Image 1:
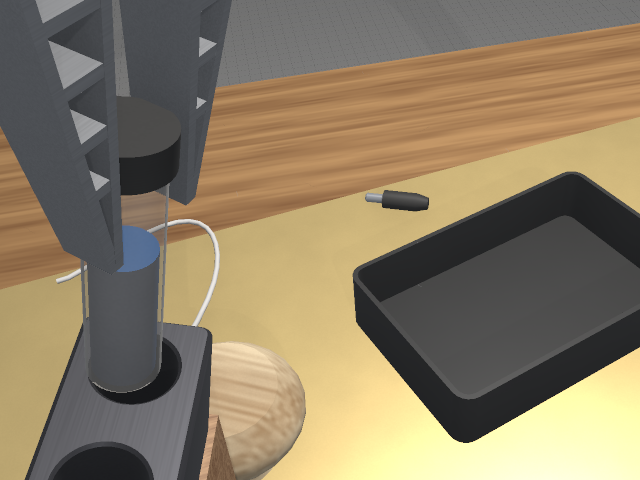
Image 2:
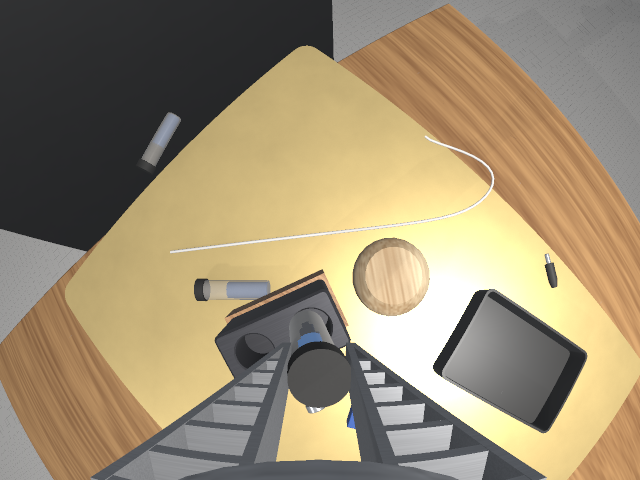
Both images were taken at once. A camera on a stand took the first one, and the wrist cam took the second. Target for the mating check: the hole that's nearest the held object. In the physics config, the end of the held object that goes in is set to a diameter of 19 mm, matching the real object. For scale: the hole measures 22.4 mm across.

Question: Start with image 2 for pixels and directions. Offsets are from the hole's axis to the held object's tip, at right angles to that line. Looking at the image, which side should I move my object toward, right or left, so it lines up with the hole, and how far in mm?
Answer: Right, 3 mm
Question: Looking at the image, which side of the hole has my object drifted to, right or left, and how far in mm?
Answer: Left, 3 mm
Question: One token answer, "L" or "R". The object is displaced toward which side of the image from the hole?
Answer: L
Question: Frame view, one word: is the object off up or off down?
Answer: up
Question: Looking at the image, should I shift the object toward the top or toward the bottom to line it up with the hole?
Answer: Shift it toward the bottom of the image.
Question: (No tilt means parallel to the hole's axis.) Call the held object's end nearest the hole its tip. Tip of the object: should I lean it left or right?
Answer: Right.
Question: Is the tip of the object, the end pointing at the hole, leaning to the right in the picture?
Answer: No
